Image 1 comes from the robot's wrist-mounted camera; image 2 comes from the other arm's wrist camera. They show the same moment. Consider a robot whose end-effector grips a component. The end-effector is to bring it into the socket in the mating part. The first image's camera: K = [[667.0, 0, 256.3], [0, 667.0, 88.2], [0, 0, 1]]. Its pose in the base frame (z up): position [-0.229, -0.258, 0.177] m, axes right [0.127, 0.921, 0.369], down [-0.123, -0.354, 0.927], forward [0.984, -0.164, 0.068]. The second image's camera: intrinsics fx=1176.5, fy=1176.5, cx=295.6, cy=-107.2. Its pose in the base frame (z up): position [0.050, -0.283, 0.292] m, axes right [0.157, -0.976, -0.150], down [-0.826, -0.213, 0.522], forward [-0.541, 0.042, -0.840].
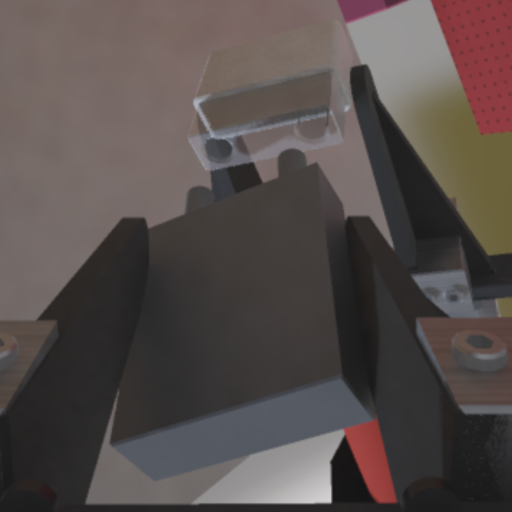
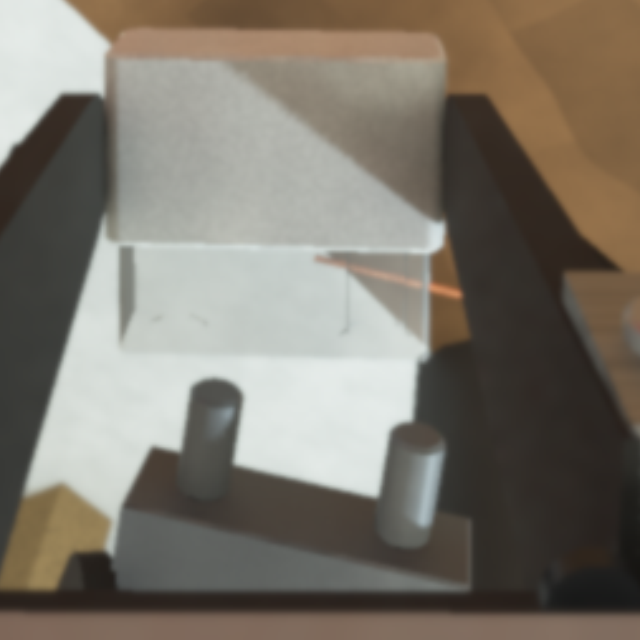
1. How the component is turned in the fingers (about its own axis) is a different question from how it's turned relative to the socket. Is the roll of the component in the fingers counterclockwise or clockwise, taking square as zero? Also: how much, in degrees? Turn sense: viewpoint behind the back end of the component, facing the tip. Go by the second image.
27.2° counterclockwise

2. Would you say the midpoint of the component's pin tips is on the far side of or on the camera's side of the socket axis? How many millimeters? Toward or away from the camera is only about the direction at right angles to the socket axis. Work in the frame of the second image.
4 mm to the camera's side

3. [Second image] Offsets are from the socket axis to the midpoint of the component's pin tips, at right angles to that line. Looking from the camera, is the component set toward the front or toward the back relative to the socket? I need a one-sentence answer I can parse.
It is set toward the front.
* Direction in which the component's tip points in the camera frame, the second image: [0.15, -0.98, -0.09]
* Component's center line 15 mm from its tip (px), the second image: (297, 528)
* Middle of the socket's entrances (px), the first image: (264, 140)
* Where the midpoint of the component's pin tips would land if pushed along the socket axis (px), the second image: (316, 349)
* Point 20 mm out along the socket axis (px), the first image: (252, 200)
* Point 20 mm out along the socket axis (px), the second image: (274, 491)
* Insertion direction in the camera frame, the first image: [0.13, -0.59, 0.79]
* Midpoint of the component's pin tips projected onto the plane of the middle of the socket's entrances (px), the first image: (249, 154)
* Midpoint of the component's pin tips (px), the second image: (316, 411)
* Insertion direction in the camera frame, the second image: [0.01, -1.00, -0.09]
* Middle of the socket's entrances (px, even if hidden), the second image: (275, 335)
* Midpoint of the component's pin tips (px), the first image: (245, 176)

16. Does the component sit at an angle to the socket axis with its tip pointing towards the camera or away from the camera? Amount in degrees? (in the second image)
0.1° towards

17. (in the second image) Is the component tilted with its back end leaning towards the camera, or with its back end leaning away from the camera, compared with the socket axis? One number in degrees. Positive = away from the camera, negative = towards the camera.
0.1

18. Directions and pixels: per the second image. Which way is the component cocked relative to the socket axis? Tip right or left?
Right

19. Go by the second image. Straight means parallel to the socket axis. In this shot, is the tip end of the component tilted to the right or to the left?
It's tilted to the right.

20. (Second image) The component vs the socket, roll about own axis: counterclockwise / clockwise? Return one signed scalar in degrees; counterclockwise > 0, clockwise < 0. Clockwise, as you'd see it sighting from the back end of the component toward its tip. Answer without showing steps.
5.8

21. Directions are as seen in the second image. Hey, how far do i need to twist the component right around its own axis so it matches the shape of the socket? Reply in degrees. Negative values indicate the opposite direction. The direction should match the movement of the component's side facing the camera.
5.8
